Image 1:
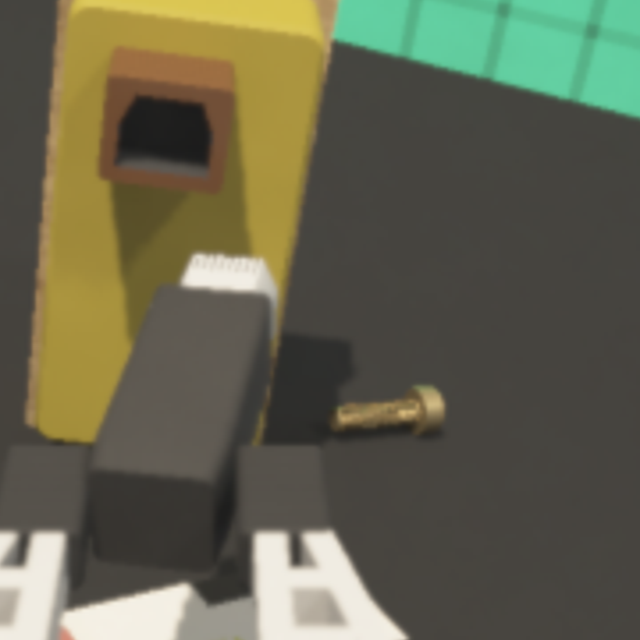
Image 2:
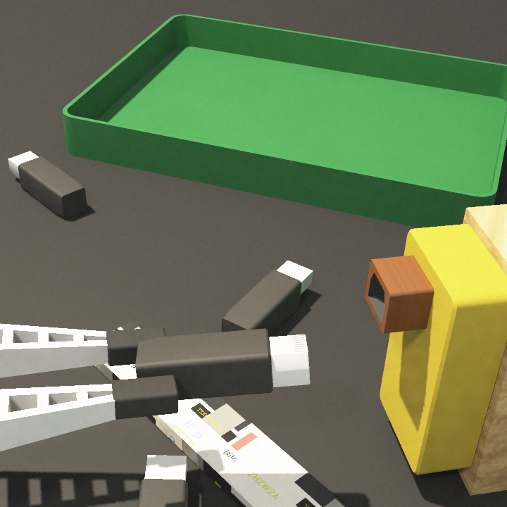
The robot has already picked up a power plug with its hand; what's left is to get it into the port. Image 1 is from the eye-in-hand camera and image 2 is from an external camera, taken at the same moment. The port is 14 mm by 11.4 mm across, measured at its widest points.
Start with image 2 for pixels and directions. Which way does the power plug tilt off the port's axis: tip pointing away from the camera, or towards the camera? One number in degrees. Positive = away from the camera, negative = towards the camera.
-11
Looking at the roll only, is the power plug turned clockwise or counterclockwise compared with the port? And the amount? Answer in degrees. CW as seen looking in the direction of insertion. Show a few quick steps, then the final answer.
Across its tip, its midline runs from (306, 342) to (308, 371)
Matched to the port, that would run from (307, 344) to (308, 369)
So it's rolled about 8° counterclockwise
=> 8° counterclockwise
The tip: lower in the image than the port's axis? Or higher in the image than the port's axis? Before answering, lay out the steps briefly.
Tip at (307, 357), port at (376, 296)
Gap along the axis ≈ 24.5 mm
Pushed straight in, it lands at (383, 348)
Its miss has a component of 52.5 px down in the image
Scale that way ≈ 3.22 px/mm
Offset = 52.5 / 3.22 = 16.3 mm
=> lower
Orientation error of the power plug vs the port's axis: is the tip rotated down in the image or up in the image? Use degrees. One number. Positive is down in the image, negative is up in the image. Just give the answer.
2
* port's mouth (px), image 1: (165, 135)
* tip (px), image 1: (229, 290)
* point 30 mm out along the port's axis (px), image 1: (157, 215)
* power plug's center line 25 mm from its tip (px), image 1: (195, 390)
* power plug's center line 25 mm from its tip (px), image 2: (226, 363)
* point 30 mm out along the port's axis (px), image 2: (283, 305)
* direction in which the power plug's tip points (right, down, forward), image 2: [1.00, -0.08, 0.00]
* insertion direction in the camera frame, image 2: [0.98, -0.09, 0.18]
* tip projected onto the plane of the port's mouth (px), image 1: (228, 220)
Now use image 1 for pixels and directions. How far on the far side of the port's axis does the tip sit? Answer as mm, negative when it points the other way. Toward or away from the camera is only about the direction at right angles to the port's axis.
13.0
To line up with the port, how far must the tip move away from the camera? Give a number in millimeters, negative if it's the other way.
-13.0
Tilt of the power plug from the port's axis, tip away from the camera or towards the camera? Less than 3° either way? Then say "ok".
towards
